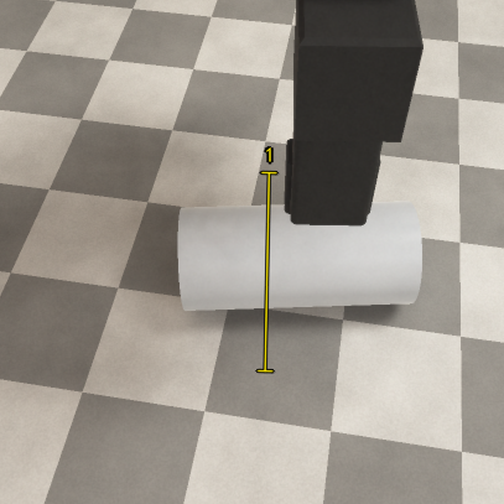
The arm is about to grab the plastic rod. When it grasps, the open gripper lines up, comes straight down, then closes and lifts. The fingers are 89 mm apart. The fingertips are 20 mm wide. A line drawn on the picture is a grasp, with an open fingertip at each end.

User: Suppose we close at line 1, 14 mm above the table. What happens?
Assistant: It's held firmly, and lifts cleanly.
